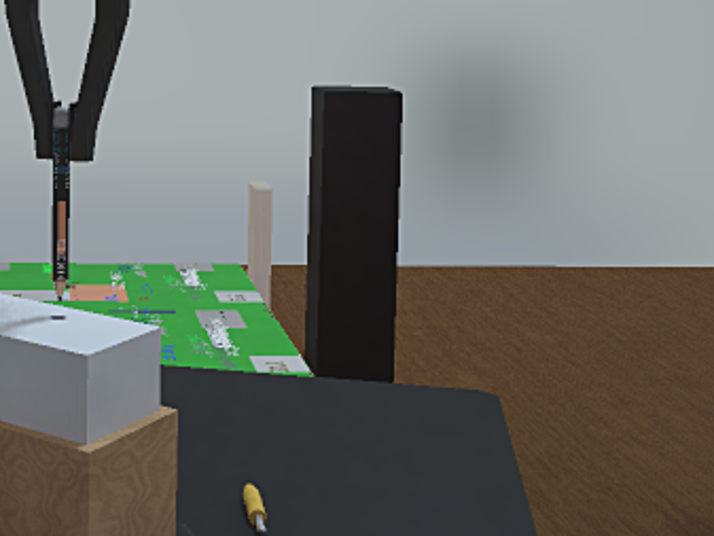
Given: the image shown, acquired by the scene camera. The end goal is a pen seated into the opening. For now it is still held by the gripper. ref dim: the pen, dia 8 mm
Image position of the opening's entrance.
(57, 317)
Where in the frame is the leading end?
(59, 301)
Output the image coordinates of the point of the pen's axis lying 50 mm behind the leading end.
(61, 196)
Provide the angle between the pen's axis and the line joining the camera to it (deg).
75 degrees
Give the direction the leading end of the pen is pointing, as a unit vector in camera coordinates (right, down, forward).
[-0.01, 1.00, 0.08]
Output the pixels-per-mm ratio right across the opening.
2.1
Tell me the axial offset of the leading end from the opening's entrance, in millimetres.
6.3 mm
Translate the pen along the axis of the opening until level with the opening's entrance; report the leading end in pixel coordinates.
(59, 315)
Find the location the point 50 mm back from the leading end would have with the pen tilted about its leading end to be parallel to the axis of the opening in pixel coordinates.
(61, 196)
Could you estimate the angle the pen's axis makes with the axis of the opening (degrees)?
0 degrees
